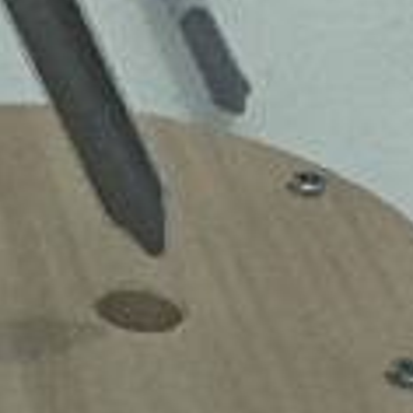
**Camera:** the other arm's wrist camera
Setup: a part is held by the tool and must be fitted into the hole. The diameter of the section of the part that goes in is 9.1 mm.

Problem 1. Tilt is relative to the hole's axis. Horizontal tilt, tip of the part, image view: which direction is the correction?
Left

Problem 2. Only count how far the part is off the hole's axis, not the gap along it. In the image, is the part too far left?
No

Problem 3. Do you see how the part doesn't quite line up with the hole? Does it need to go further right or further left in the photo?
It needs to go further left.
